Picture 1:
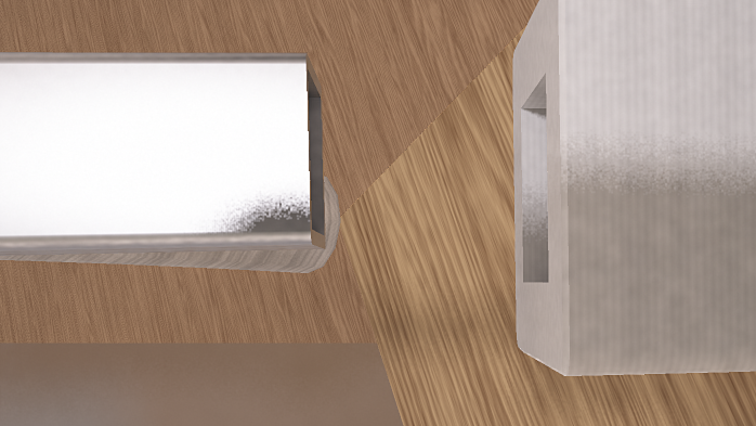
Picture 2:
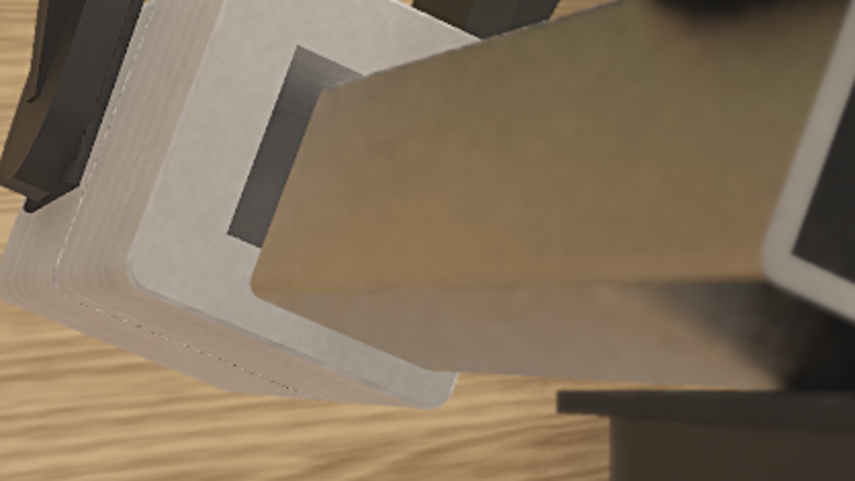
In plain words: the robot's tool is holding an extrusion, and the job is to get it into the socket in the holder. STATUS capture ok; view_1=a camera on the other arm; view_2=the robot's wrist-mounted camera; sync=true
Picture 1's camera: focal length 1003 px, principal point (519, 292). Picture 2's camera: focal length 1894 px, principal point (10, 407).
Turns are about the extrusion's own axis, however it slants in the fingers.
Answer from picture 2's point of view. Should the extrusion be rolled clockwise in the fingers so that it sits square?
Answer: no

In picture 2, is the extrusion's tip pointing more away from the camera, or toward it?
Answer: away

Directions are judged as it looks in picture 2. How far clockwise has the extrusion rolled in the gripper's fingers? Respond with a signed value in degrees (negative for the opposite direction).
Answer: 21

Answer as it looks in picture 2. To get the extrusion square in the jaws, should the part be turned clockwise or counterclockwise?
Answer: counterclockwise

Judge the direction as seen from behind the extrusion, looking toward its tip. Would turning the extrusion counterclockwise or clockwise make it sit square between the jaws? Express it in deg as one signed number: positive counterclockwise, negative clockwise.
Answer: 21
